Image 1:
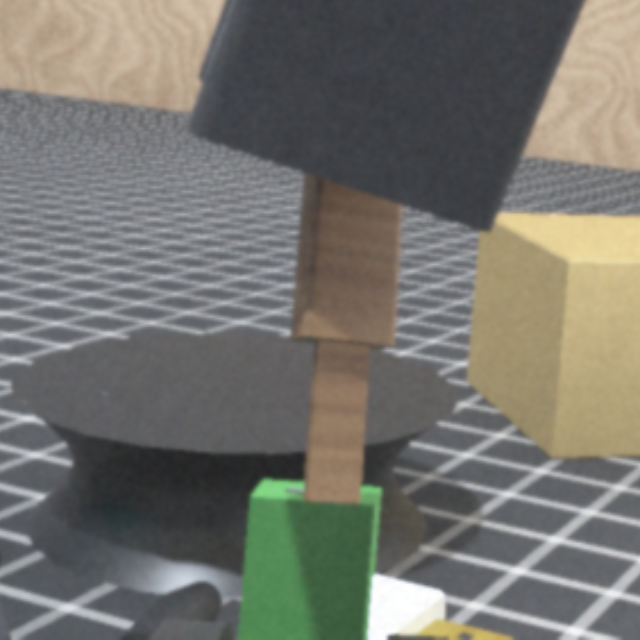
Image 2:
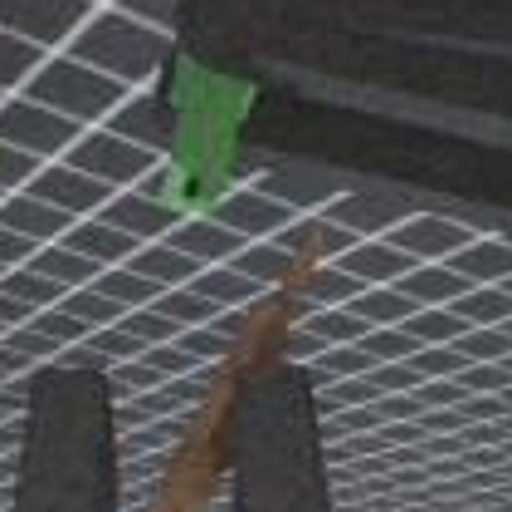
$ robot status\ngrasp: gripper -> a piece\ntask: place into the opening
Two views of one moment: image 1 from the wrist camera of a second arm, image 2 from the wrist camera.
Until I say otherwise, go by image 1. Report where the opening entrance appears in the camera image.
(317, 492)

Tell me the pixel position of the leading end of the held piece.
(331, 502)

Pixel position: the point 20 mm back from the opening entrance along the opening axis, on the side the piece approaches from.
(340, 233)

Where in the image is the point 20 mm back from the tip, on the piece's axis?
(351, 214)

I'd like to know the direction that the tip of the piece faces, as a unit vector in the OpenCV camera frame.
[-0.02, 0.95, -0.31]

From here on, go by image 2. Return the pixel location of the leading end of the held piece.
(319, 234)

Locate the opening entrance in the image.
(191, 189)

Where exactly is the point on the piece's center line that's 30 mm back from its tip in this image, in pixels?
(194, 473)

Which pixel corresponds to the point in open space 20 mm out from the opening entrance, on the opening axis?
(152, 356)

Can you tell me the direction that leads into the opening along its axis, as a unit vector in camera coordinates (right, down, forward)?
[0.20, -0.93, 0.31]

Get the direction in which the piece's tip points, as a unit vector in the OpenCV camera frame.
[0.46, -0.84, 0.28]

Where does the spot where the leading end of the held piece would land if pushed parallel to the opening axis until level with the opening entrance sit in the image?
(323, 213)

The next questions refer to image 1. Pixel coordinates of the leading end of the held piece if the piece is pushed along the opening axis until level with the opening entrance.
(328, 541)

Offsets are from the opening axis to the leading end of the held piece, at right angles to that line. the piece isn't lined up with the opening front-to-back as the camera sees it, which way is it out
forward, toward the camera

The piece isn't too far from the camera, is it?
No, it isn't.

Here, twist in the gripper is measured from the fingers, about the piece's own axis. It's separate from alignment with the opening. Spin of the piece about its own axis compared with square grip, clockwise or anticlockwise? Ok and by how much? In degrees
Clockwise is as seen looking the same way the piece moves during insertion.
Anticlockwise, 20°

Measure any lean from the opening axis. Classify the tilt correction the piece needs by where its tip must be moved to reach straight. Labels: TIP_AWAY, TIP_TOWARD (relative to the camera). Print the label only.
TIP_AWAY

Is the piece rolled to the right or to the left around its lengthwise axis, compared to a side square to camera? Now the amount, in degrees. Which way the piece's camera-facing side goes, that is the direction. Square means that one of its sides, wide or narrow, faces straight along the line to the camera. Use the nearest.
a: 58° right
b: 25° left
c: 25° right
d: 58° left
c

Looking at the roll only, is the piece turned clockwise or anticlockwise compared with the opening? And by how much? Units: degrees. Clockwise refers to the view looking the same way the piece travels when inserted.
Anticlockwise, 31°

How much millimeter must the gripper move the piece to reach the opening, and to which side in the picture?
1.1 mm to the left

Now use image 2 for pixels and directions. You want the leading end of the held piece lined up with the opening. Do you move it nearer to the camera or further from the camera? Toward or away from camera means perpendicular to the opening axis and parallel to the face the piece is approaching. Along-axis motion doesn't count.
Further
